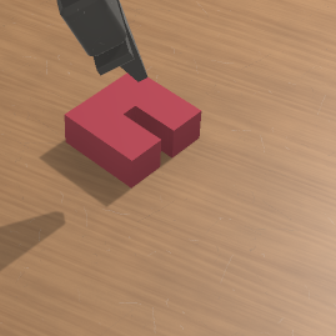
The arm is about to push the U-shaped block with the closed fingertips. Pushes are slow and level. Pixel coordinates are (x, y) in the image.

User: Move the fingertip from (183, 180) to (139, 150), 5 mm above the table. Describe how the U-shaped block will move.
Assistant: It slides, and turns clockwise by about 25° (seen from above).
